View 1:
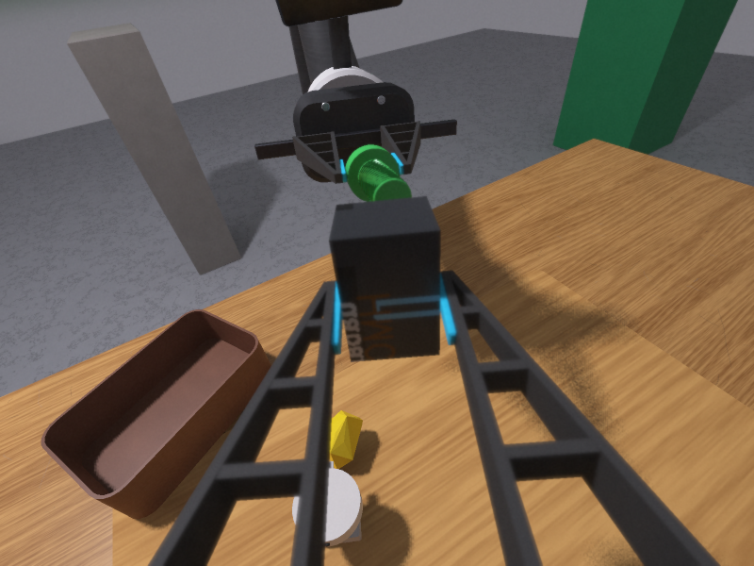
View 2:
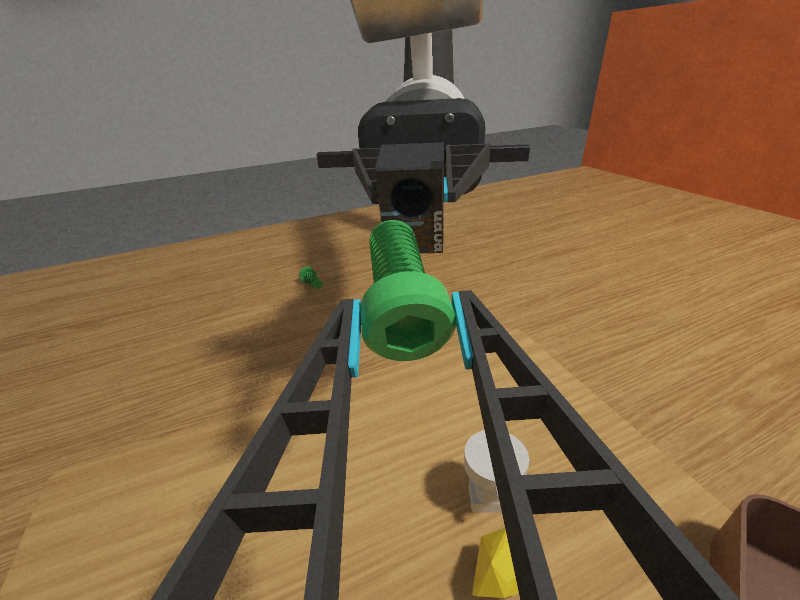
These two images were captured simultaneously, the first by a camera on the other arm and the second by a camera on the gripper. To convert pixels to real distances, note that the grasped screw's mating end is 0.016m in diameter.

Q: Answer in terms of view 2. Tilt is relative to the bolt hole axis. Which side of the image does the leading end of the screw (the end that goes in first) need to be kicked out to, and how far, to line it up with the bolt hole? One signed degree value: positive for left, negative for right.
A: -11.4°
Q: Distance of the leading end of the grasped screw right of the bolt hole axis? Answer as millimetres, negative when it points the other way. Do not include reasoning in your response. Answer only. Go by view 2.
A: -4.9
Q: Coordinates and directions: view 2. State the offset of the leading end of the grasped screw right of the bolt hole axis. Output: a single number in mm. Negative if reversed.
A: -4.9
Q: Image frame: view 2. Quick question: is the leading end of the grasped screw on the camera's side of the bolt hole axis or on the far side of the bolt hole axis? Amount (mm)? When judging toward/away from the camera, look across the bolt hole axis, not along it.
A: Camera's side, 1.2 mm
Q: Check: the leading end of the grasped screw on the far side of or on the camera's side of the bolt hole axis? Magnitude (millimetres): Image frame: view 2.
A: Camera's side, 1.2 mm
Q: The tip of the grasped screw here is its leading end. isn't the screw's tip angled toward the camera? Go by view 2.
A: no
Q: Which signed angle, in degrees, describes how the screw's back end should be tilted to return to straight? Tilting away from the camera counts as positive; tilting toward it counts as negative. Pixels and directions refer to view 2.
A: +1.7°
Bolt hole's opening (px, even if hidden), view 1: (384, 240)
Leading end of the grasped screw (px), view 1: (392, 198)
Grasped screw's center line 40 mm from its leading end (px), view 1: (371, 173)
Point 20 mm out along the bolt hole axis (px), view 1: (382, 216)
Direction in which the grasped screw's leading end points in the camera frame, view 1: [0.22, 0.50, -0.84]
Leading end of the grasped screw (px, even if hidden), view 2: (391, 239)
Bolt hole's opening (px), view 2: (410, 200)
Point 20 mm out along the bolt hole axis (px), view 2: (407, 226)
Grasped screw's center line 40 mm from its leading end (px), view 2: (408, 322)
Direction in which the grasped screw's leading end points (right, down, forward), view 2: [-0.12, -0.67, 0.73]
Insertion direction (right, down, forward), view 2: [0.08, -0.68, 0.73]
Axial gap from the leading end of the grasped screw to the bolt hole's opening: 31.2 mm
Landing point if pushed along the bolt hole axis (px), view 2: (399, 195)
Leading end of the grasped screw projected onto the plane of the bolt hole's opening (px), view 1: (398, 233)
